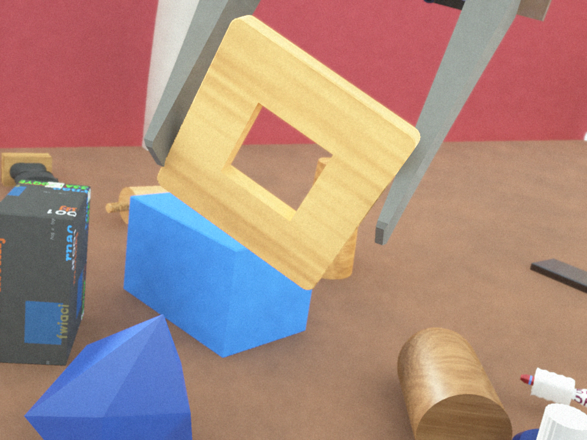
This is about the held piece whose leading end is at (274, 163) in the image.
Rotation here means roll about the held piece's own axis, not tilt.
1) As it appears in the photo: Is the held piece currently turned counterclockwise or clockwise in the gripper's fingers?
Clockwise
